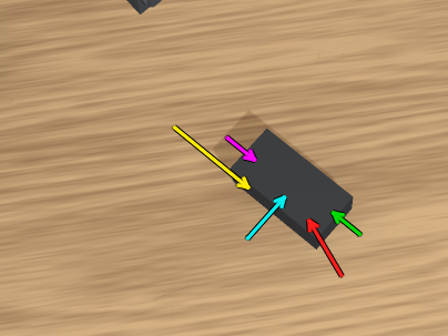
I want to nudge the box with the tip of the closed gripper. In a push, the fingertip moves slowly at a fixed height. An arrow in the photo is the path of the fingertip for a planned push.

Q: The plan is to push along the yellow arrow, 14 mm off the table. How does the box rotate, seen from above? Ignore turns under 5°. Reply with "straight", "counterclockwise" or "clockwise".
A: counterclockwise
